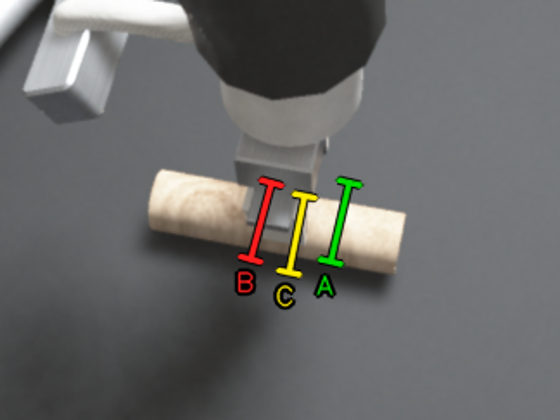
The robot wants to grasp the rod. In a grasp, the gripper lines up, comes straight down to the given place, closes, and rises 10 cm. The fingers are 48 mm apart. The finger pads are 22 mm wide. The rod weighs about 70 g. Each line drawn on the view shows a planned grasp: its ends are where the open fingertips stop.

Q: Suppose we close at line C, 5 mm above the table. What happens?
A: It's held firmly, and lifts cleanly.
